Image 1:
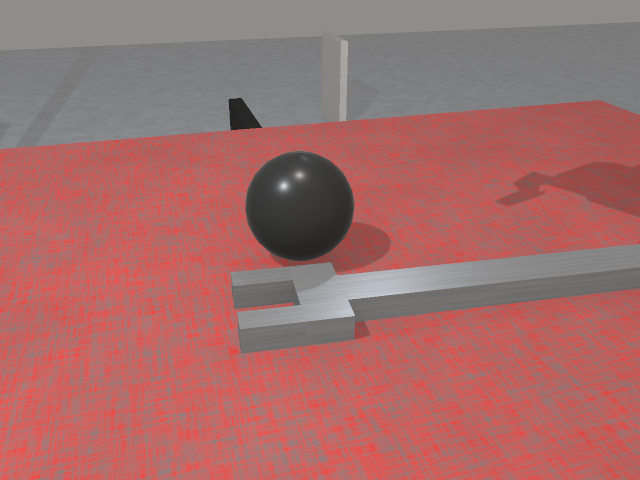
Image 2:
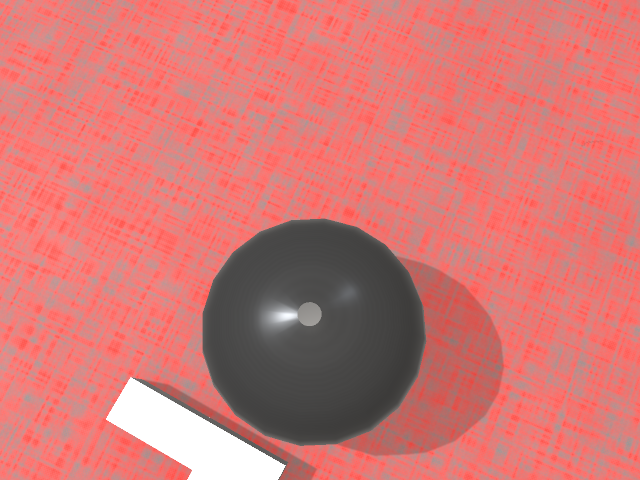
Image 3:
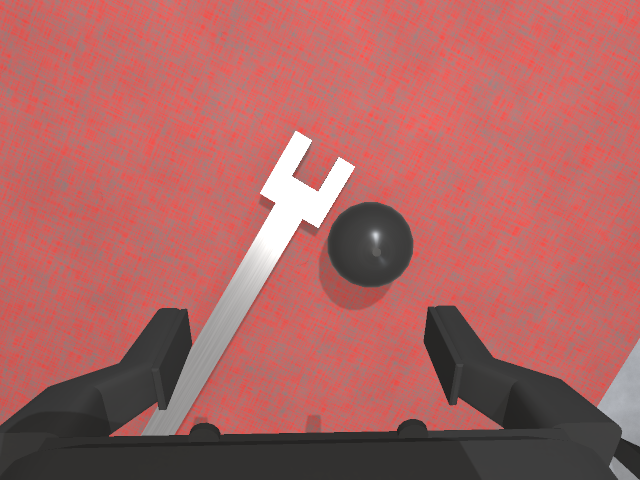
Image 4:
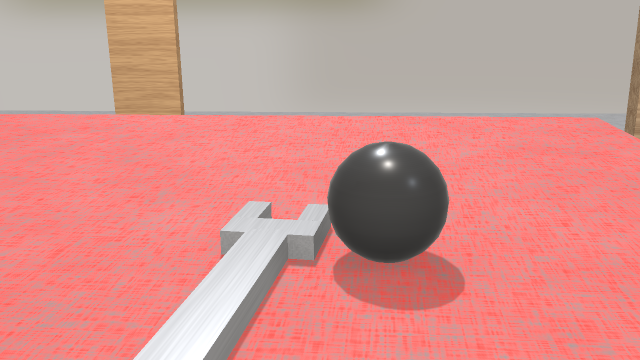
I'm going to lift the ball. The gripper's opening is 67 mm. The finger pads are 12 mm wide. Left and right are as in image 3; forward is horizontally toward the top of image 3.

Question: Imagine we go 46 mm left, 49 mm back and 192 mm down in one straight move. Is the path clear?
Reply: Yes
